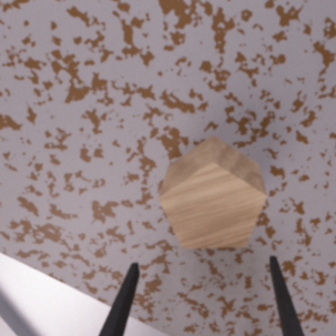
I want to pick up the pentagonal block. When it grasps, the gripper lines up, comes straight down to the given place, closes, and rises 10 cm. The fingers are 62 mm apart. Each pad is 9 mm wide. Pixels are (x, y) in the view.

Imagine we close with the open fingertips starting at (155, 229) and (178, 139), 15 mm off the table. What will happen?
A finger catches its edge, and pushes it aside.
